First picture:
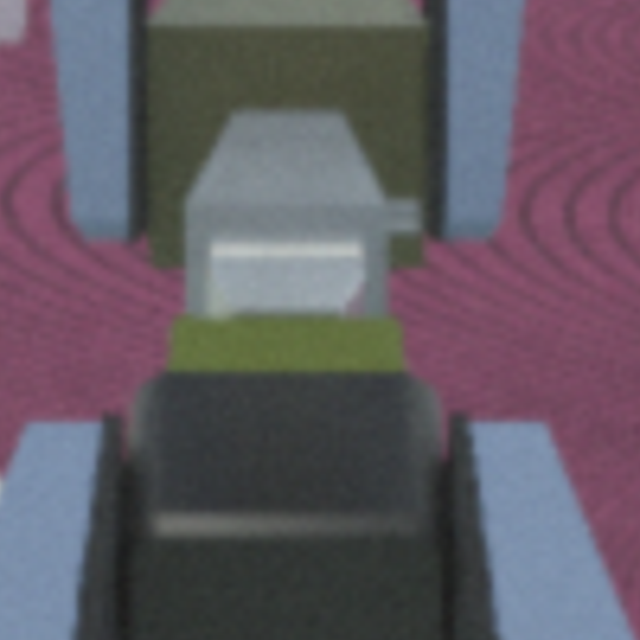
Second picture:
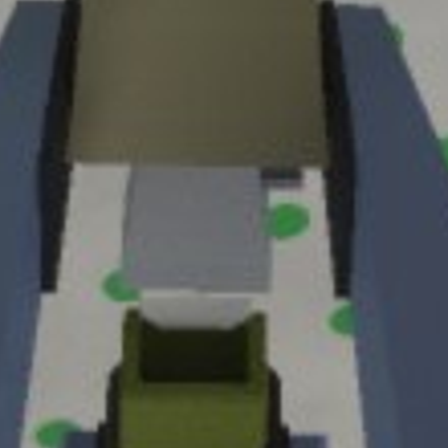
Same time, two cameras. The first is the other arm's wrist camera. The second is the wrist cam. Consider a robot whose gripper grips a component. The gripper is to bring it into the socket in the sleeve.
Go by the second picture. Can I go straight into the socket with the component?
Yes. It's lined up and straight, so guide it straight in.
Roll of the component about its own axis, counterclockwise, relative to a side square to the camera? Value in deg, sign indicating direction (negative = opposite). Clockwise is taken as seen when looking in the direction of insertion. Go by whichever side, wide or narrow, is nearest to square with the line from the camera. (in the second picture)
0
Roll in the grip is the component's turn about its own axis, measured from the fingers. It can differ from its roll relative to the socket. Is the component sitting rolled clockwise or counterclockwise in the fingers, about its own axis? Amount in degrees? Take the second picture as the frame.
0 deg
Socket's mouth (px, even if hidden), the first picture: (286,386)
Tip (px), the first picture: (286,339)
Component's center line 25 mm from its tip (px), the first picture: (286,160)
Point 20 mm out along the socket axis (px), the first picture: (286,229)
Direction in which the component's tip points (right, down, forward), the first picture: [0.00, 0.32, -0.95]
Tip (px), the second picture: (195,309)
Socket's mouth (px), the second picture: (194,351)
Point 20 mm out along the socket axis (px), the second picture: (197,188)
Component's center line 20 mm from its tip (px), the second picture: (197,138)
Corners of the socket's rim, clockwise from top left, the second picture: (141,320), (249,323), (249,383), (138,380)
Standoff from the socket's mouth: 5 mm
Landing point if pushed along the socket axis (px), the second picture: (194,351)
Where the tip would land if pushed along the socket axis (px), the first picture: (286,386)
